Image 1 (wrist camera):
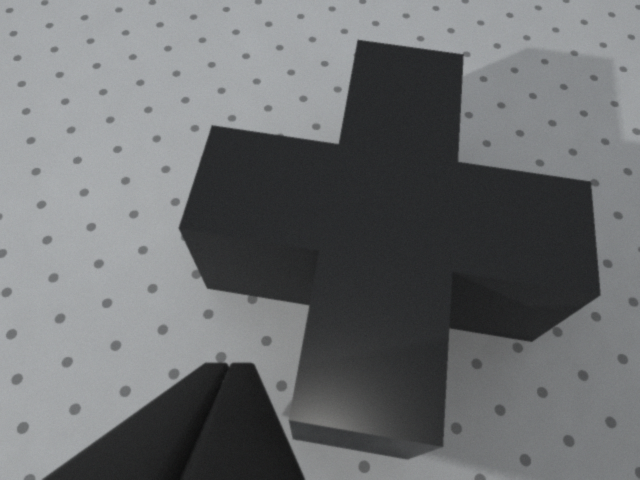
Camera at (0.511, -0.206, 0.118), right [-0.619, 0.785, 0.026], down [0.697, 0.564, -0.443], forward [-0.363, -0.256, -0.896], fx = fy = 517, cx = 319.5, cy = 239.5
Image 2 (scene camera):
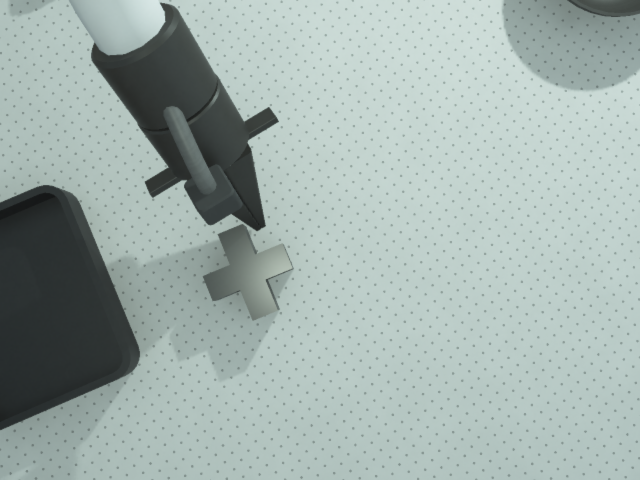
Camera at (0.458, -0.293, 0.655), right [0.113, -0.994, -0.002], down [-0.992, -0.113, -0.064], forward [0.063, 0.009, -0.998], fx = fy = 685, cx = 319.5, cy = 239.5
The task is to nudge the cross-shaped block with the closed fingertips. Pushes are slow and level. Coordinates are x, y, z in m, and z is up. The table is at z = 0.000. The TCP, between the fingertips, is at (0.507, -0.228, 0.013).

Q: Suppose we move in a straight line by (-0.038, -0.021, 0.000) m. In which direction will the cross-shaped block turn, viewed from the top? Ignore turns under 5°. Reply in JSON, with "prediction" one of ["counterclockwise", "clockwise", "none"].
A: {"prediction": "clockwise"}
